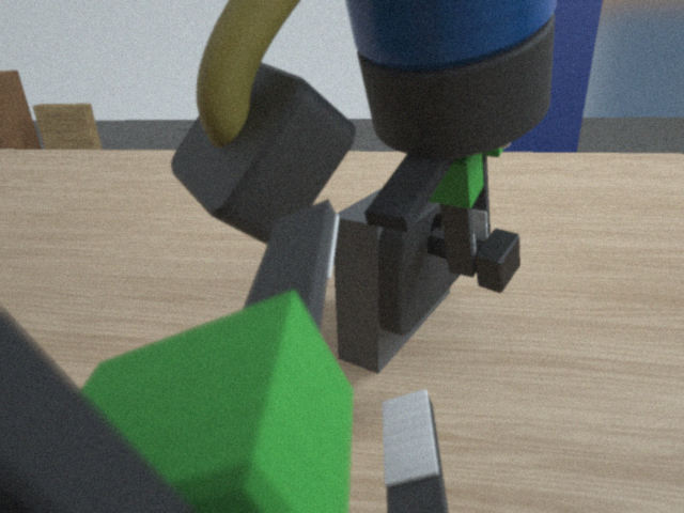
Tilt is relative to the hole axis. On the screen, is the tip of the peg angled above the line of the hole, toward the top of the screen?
Yes

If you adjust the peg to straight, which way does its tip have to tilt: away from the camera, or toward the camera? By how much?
Toward the camera, 6.8 degrees

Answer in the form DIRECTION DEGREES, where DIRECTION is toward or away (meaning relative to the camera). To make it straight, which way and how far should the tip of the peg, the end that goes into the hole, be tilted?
toward 6.8

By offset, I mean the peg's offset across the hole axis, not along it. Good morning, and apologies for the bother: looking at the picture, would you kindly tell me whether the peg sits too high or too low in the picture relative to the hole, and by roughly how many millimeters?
Too low, by 6.8 mm

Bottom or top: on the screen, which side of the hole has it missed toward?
bottom

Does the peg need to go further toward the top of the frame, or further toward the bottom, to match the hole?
Further toward the top

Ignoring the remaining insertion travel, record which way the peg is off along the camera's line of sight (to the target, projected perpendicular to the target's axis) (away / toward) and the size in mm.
Toward, 11.5 mm

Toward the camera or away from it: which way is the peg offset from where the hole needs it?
Toward
